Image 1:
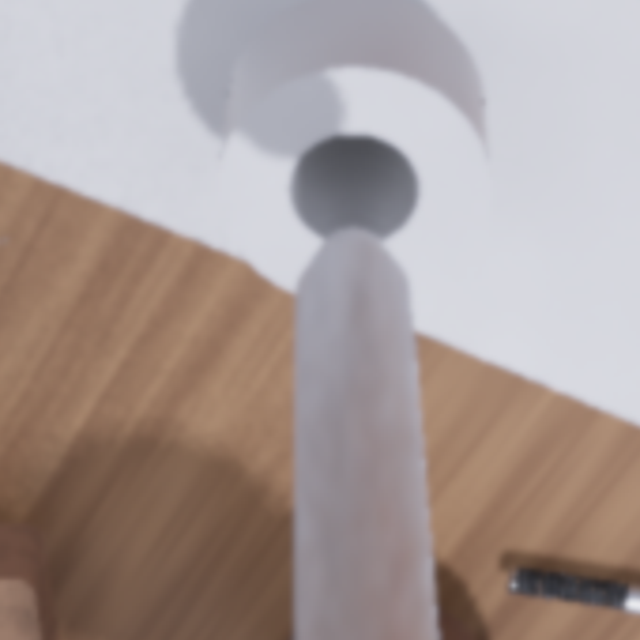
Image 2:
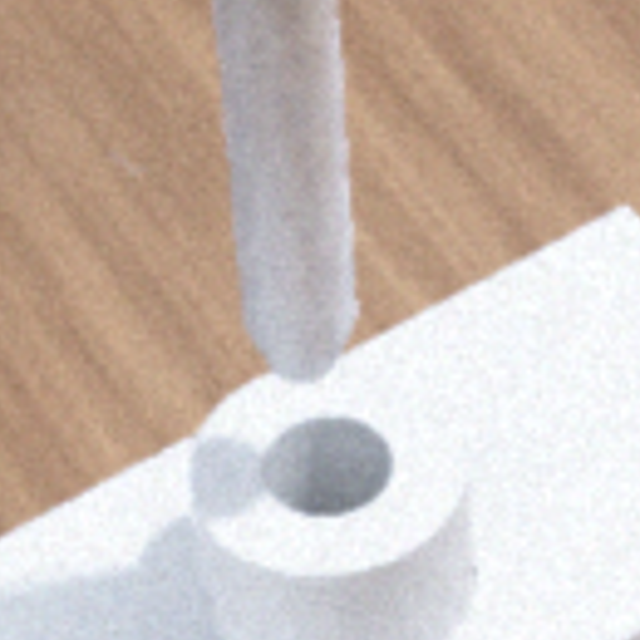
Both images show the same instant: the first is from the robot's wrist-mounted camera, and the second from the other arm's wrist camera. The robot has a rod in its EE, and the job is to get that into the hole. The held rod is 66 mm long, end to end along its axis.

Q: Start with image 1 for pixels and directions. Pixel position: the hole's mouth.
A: (354, 190)
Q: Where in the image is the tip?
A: (351, 257)
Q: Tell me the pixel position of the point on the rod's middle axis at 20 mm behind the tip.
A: (359, 462)
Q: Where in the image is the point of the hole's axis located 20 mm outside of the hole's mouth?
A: (350, 366)
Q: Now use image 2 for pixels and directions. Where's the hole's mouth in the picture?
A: (327, 465)
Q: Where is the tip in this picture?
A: (303, 359)
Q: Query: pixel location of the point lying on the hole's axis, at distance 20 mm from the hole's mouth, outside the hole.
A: (300, 246)
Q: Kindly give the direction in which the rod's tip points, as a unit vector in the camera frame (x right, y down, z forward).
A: [-0.05, 0.64, 0.76]
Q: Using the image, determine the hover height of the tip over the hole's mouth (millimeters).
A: 10 mm
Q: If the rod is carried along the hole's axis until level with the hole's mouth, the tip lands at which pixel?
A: (316, 461)
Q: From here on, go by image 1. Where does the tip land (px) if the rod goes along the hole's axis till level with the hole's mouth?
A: (353, 178)
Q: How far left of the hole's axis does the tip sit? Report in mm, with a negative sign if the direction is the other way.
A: 0
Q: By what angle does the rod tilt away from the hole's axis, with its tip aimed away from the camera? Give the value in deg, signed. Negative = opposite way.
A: -0.9
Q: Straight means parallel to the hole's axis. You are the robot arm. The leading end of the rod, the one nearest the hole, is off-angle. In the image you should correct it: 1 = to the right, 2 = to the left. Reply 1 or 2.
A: 1
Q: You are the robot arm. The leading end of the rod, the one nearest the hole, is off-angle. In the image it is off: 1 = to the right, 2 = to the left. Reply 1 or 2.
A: 2
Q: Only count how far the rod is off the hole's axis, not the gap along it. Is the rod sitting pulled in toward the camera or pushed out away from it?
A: Pulled in toward the camera, 1 mm.
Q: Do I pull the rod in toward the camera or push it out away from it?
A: Push it out away from the camera, 1 mm.
